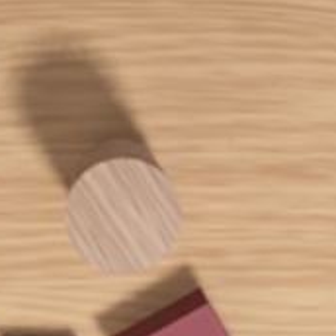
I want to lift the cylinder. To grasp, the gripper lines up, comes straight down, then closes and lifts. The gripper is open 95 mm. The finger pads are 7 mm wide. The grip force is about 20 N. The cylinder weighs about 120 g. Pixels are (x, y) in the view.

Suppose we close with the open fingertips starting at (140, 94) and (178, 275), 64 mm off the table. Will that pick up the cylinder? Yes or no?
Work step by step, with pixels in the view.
Way in: clear.
The fingers overlap it by 18 mm from their tips.
They meet a corner or a slope.
That's too steep for friction to hold.
Answer: No
